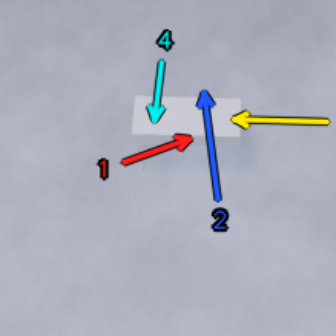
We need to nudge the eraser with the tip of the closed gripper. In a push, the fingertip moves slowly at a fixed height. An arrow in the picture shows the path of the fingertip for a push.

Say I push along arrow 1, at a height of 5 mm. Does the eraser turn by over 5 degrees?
No
